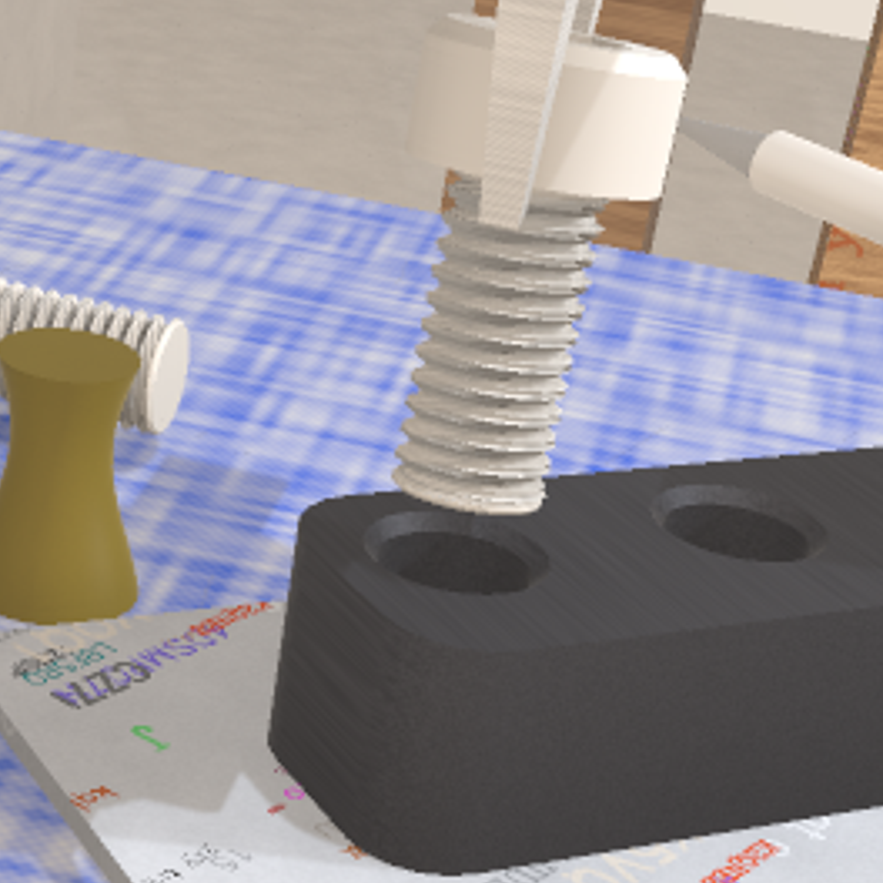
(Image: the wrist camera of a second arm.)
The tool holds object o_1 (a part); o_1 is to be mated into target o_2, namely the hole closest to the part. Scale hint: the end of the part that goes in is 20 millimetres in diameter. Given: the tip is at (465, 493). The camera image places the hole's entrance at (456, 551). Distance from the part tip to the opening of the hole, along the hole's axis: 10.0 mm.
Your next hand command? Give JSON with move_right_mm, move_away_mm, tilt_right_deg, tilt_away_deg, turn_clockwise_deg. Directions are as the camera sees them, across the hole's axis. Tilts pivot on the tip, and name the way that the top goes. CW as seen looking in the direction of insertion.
{"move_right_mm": 0.2, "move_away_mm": 4.6, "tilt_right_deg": -1, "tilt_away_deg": -9, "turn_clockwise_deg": 0}
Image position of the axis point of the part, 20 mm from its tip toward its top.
(498, 334)
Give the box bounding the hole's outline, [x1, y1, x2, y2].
[379, 517, 534, 587]
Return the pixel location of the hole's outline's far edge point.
(462, 520)
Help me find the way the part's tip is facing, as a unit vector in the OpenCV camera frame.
[-0.16, 0.89, 0.43]
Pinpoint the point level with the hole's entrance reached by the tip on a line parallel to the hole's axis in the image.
(452, 565)
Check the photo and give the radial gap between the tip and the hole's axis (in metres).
0.0046 m
